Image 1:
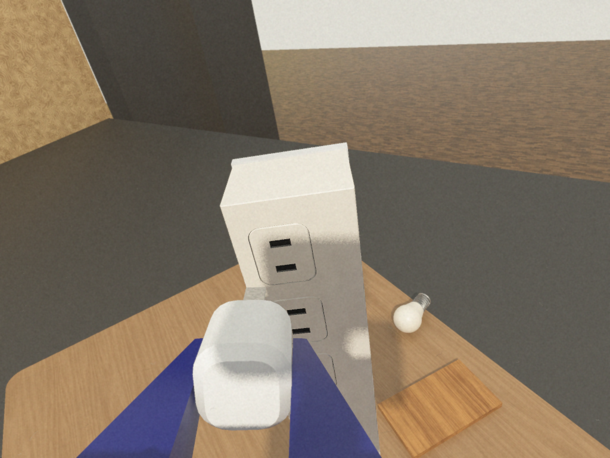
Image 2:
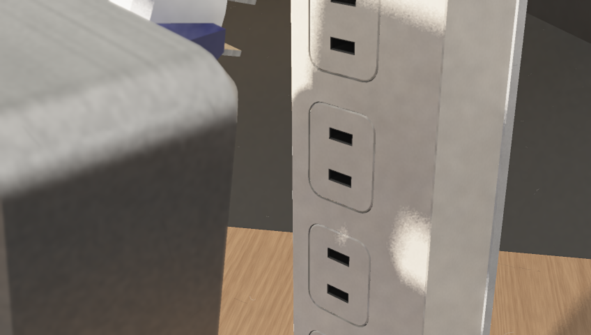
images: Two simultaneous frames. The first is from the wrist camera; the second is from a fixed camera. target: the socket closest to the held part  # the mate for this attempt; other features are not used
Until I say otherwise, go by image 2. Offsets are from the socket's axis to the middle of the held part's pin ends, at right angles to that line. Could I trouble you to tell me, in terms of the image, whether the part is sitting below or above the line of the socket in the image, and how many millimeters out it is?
Above, 6.3 mm
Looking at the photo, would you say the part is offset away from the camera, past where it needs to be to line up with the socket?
Yes
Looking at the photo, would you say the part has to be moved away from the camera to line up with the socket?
No
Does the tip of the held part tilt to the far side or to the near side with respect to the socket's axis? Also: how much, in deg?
10 degrees to the far side
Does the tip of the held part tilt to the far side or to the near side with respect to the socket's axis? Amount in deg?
10 degrees to the far side
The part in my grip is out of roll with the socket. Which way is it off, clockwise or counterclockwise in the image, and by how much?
Clockwise, by 9°.
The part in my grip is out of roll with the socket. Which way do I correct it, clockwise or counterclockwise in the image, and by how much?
Counterclockwise, by 9°.
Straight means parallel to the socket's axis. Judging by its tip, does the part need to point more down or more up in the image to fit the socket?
up
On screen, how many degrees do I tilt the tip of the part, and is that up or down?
14°, up
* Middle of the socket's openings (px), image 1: (283, 256)
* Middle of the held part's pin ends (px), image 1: (256, 306)
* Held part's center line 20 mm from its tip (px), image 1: (251, 340)
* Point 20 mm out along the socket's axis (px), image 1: (281, 291)
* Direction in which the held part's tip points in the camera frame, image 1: [-0.03, -0.30, 0.95]
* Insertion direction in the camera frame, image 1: [0.00, -0.57, 0.82]
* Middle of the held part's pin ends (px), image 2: (239, 24)
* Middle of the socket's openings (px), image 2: (342, 22)
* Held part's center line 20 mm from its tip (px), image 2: (180, 15)
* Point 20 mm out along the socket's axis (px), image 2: (290, 37)
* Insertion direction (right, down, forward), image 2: [0.68, -0.31, 0.66]
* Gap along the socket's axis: 30.4 mm
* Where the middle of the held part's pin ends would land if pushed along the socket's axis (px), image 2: (322, 2)
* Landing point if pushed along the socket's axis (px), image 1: (264, 249)
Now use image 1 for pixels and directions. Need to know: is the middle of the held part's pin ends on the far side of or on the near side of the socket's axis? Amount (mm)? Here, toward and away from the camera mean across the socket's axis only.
2.2 mm to the near side
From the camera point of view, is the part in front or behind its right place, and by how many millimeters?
In front, 2.2 mm
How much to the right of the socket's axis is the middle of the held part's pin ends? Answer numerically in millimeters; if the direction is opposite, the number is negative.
-7.8
